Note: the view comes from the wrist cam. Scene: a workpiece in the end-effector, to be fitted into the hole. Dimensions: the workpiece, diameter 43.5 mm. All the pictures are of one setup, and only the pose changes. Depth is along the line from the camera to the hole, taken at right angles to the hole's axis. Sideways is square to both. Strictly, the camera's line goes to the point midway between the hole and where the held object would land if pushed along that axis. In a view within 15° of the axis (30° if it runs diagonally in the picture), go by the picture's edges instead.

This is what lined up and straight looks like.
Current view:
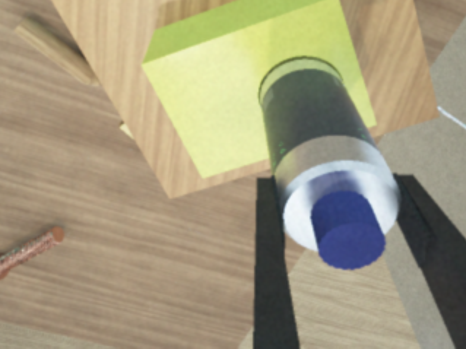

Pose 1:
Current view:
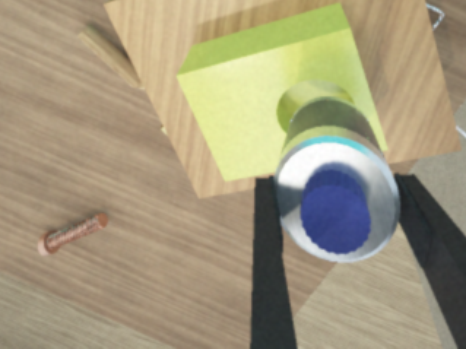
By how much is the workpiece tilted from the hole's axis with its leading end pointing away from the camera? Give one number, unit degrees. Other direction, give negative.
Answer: +22
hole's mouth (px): (315, 114)
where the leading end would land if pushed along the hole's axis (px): (326, 114)
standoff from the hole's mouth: 0.019 m

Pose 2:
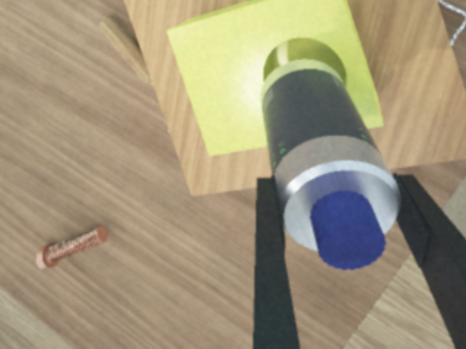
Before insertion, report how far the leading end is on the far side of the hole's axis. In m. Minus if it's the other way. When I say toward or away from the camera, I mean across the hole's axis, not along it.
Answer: +0.005
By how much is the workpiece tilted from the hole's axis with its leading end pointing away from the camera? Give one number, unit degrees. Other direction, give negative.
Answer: -9
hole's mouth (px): (303, 77)
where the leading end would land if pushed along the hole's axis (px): (303, 87)
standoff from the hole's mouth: 0.010 m

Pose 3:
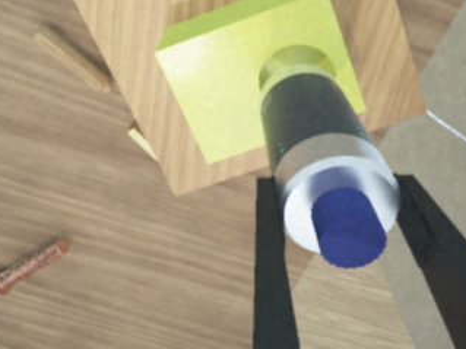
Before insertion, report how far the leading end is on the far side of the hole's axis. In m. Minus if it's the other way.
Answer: -0.002
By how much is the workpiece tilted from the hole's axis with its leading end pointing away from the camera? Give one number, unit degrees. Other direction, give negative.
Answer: -2
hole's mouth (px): (297, 80)
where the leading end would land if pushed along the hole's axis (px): (291, 79)
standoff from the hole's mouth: 0.023 m

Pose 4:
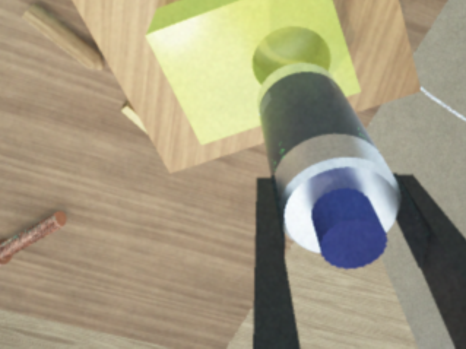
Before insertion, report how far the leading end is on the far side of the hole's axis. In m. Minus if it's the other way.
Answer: +0.008
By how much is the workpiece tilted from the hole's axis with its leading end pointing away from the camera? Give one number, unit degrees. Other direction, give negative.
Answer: +1
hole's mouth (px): (291, 62)
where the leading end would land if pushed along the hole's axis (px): (290, 75)
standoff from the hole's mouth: 0.023 m
